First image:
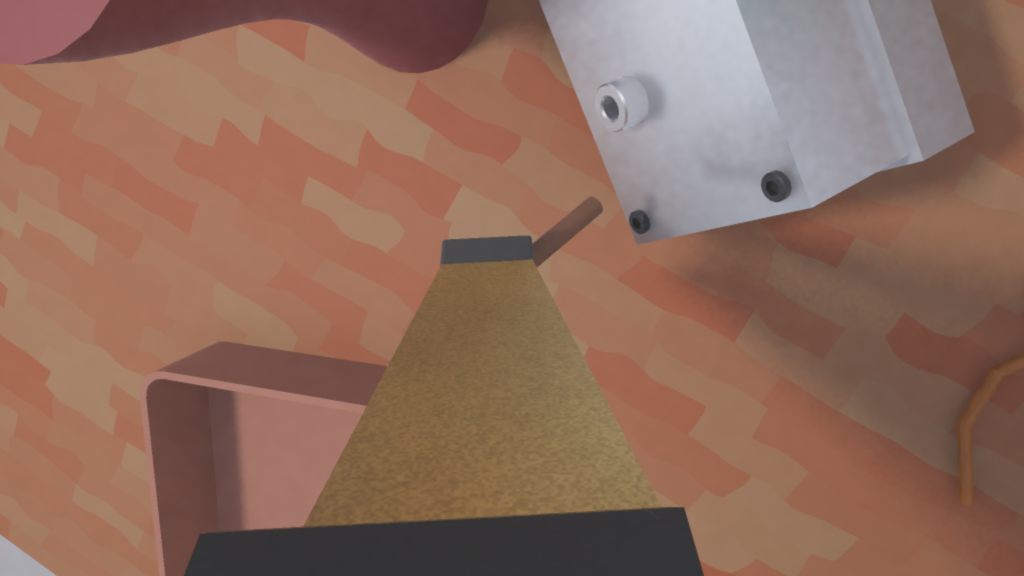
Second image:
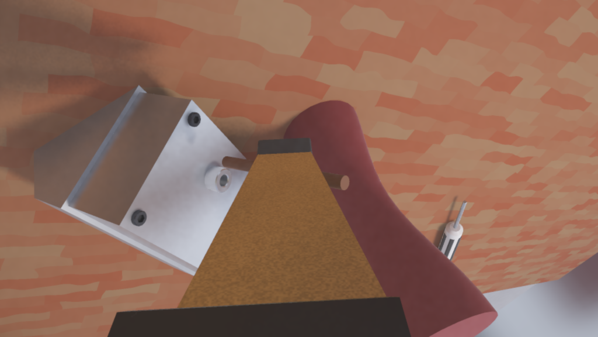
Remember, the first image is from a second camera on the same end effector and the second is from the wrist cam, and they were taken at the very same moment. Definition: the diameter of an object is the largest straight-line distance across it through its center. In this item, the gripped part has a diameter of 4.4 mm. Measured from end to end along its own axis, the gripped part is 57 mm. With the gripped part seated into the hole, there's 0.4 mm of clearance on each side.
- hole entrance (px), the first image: (609, 108)
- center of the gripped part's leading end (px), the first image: (595, 205)
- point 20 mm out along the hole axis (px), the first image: (535, 138)
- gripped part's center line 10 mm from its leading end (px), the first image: (564, 230)
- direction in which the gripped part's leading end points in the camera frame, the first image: [0.69, -0.59, 0.43]
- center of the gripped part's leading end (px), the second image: (226, 161)
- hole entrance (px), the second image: (224, 180)
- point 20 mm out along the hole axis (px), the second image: (262, 190)
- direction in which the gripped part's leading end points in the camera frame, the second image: [-0.73, -0.12, 0.67]
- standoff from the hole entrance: 11.5 mm
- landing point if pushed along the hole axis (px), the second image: (204, 156)
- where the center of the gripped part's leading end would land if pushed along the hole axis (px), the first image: (635, 186)
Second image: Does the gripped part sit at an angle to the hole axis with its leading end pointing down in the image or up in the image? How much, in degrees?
1 deg down
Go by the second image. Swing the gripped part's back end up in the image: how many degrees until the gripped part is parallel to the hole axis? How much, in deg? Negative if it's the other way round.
-1
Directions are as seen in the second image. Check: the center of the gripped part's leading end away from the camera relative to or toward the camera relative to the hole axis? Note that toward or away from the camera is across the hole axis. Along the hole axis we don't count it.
toward
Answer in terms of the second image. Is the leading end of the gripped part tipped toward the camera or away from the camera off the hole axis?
away
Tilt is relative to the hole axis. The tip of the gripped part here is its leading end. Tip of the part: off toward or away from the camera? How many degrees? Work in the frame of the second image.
Away, 13°
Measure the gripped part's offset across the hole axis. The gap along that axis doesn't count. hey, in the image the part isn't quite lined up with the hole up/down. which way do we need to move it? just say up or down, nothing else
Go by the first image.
up
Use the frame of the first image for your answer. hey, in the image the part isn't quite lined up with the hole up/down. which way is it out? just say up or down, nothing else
down
